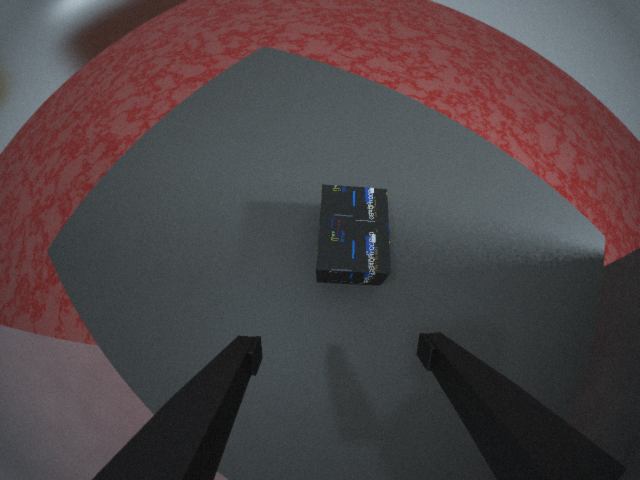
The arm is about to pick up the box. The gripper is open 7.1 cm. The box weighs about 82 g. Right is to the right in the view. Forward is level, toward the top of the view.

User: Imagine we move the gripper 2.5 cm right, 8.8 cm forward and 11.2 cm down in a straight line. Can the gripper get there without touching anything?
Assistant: Yes.
